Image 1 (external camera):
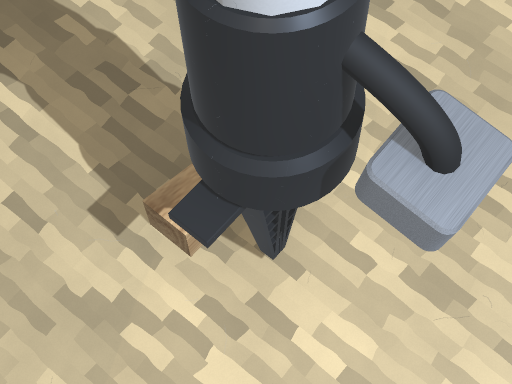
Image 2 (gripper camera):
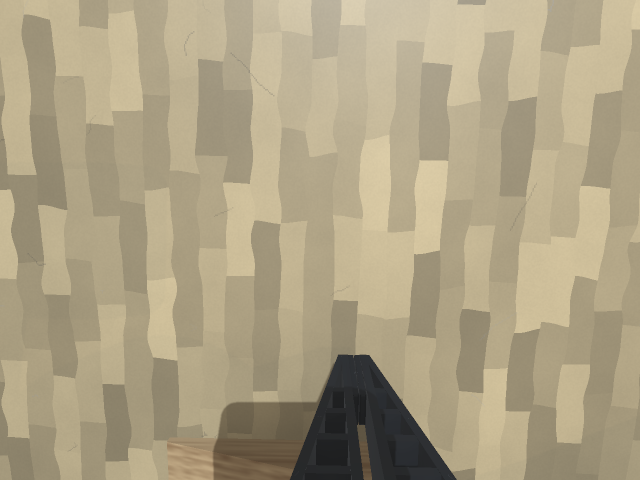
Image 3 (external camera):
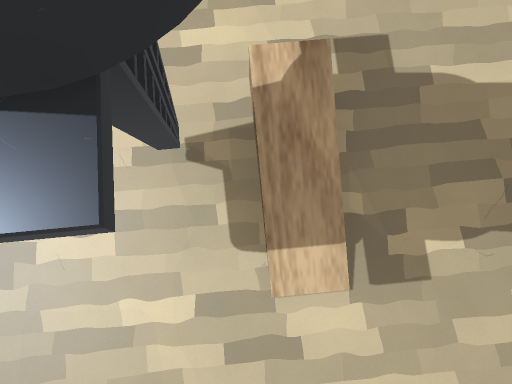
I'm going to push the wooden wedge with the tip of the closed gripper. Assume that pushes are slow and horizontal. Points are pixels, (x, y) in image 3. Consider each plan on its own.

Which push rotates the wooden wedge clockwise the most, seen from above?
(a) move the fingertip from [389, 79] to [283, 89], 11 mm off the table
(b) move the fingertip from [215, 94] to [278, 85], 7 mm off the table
(b)

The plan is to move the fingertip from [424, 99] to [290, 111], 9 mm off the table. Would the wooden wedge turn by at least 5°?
Yes

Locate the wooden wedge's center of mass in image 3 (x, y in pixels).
[294, 142]

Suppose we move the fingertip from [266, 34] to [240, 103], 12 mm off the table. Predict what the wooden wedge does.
It slides, and turns counterclockwise by about 20° (seen from above).

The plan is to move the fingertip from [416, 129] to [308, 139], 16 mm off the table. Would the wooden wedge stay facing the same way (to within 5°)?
Yes.

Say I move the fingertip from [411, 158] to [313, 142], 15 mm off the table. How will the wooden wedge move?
It slides along with almost no turn.

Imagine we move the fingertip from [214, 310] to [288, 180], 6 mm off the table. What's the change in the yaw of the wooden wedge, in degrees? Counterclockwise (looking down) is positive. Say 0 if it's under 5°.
18
